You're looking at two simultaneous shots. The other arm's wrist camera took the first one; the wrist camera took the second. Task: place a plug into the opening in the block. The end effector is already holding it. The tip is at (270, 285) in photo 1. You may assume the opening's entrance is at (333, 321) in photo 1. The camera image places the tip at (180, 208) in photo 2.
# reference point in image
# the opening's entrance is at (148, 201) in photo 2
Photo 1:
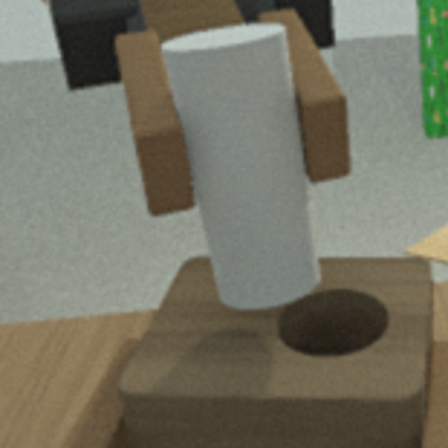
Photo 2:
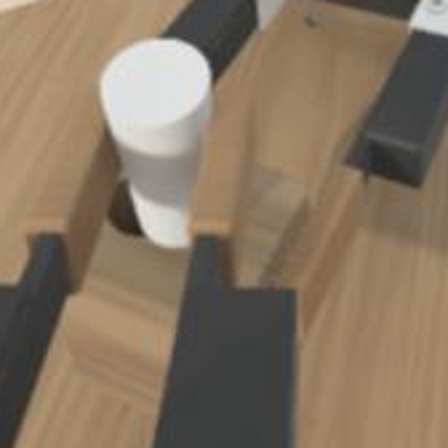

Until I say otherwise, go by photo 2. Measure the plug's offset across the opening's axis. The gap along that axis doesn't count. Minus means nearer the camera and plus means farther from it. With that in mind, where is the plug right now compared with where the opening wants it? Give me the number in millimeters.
-7.8 mm

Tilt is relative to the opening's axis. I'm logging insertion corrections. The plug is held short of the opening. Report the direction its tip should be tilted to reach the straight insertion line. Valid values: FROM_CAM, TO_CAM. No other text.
TO_CAM

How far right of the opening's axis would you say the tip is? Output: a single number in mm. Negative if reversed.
5.4

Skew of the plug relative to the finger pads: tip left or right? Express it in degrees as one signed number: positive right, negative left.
-1
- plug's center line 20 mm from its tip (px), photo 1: (245, 155)
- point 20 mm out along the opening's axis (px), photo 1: (323, 200)
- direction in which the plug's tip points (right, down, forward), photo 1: [0.12, 0.95, 0.27]
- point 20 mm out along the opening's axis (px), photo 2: (132, 123)
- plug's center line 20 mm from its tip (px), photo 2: (168, 144)
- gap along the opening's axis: 4.6 mm
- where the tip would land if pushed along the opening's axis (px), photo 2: (183, 225)
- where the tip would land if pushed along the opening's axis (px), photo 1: (273, 311)

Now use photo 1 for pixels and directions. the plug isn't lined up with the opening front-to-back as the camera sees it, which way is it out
back, away from the camera
